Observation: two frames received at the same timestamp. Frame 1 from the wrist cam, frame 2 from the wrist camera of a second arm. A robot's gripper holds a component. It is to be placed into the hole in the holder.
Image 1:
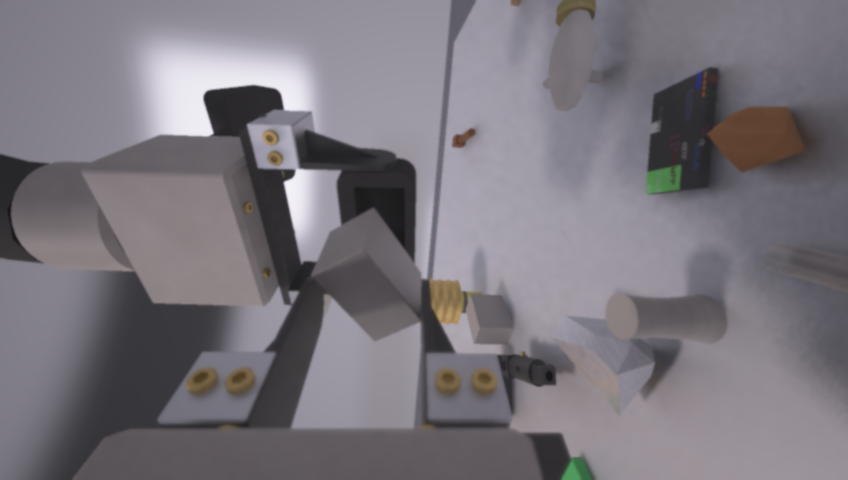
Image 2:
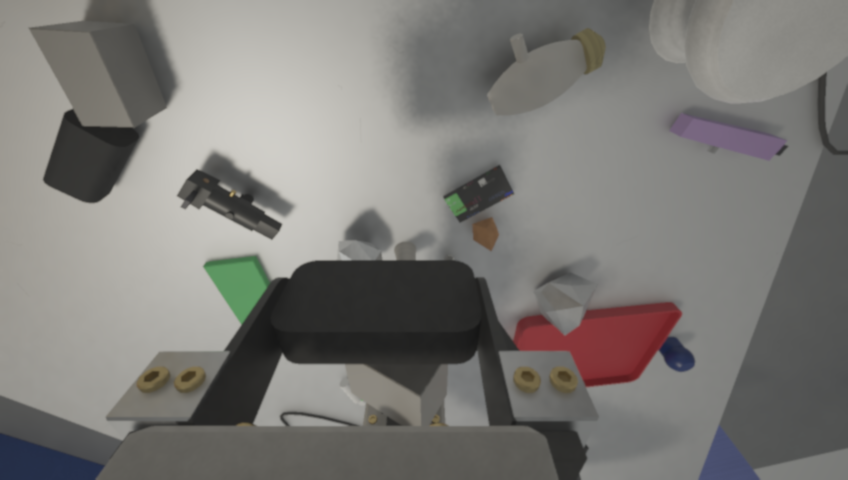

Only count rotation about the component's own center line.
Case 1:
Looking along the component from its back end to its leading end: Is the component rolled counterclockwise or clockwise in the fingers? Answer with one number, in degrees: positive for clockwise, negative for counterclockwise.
-32
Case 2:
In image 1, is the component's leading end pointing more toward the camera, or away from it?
away
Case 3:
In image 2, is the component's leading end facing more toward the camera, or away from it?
toward
